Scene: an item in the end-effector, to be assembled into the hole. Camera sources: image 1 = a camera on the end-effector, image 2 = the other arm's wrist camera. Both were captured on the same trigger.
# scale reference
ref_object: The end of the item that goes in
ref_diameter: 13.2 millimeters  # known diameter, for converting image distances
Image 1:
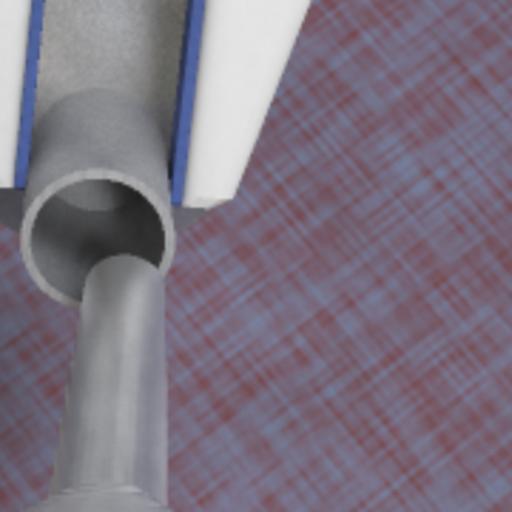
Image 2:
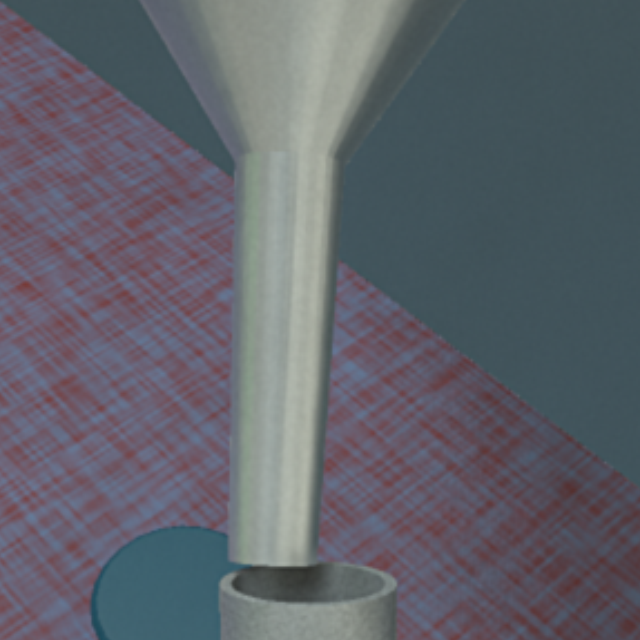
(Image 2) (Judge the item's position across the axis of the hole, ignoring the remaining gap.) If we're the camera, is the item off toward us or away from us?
away from us

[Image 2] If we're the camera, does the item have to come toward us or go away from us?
toward us

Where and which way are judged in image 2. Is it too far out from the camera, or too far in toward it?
Too far out from the camera, 6 mm.

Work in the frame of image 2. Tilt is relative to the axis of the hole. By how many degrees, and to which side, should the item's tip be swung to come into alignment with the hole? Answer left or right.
3 degrees, right

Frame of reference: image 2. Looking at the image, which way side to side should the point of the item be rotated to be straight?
Right

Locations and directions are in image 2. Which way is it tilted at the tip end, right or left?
left

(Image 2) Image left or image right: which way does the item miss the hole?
Image left

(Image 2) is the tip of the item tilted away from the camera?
no
